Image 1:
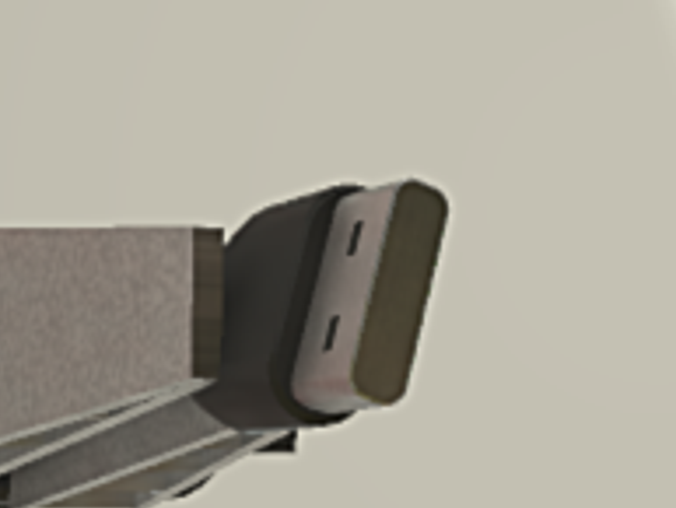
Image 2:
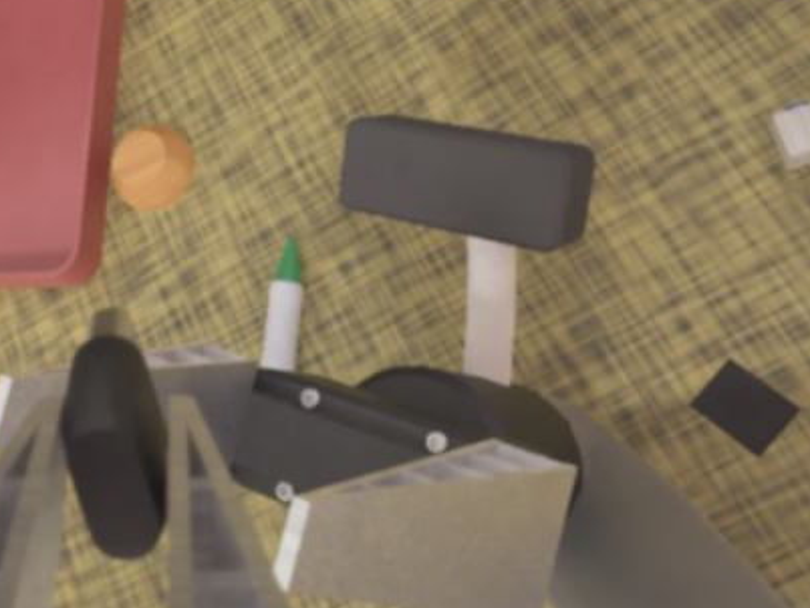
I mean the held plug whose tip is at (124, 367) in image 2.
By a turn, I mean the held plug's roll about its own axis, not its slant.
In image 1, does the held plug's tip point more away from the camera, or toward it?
Toward

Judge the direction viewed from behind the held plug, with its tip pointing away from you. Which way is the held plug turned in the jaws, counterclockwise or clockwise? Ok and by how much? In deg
Counterclockwise, 15°
